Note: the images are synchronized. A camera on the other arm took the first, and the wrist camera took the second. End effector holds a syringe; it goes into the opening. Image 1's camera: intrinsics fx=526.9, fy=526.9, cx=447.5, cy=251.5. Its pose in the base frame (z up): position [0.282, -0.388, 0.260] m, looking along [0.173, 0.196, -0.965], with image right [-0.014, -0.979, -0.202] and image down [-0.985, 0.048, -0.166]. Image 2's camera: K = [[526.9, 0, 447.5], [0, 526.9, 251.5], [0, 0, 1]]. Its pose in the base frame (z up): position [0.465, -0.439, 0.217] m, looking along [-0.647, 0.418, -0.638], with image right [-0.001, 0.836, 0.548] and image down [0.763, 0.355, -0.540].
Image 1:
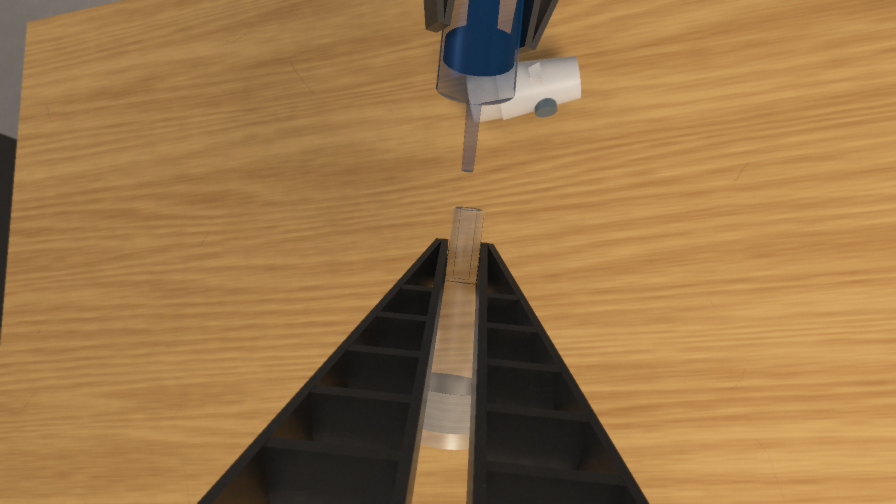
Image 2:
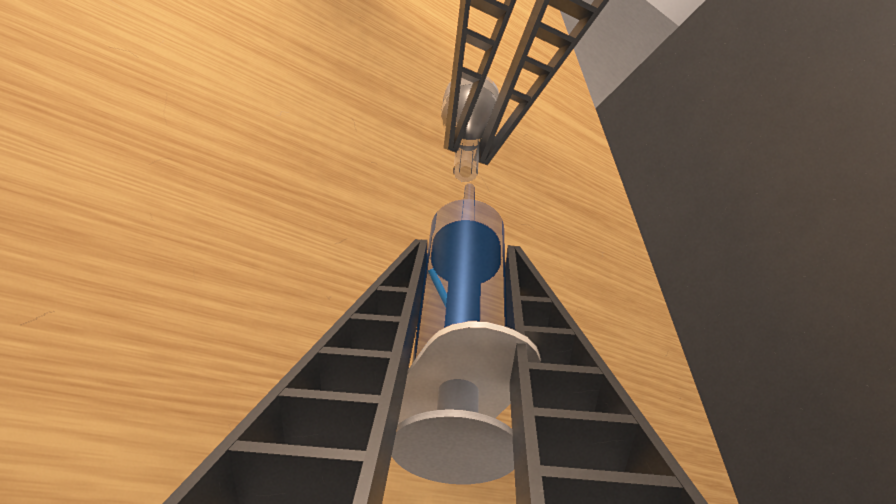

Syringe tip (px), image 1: (467, 171)
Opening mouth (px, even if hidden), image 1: (469, 208)
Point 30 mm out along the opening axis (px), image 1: (481, 105)
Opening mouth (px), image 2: (465, 171)
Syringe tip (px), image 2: (469, 187)
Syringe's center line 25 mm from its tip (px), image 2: (467, 233)
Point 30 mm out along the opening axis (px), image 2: (461, 220)
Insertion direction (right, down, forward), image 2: [0.07, -0.63, 0.77]
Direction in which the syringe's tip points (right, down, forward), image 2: [0.06, -0.65, 0.75]
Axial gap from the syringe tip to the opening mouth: 10.6 mm
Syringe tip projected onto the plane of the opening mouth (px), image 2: (470, 171)
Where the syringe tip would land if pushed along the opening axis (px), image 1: (463, 207)
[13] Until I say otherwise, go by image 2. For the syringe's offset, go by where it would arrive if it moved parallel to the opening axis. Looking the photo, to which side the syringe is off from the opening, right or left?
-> Right
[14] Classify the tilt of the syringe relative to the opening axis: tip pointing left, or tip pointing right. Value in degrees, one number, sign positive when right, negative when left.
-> -1
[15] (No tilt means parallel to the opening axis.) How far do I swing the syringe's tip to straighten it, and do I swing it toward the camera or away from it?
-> 2°, away from the camera
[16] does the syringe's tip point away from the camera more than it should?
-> no
